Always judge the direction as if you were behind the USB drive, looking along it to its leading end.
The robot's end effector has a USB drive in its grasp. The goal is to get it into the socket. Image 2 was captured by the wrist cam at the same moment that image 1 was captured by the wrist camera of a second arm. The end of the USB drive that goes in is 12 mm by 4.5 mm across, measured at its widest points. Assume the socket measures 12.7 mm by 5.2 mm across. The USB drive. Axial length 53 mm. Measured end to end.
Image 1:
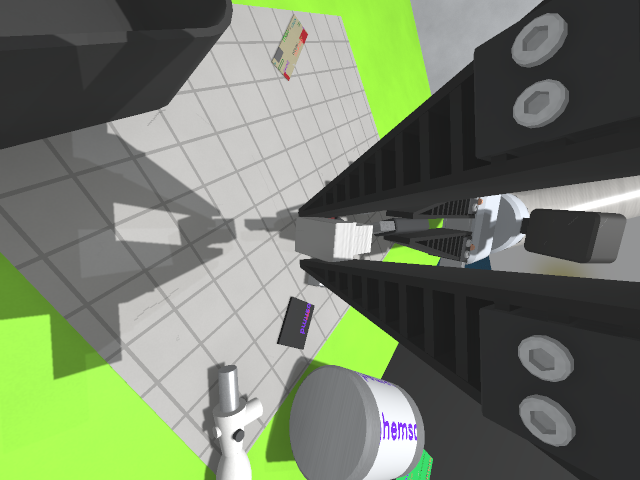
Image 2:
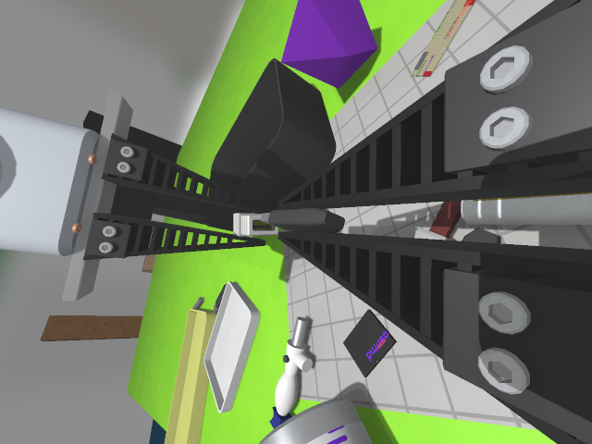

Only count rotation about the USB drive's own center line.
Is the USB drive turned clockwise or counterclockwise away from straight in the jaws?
Clockwise

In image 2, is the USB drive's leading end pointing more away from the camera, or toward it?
Away

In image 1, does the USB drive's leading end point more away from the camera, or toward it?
Toward
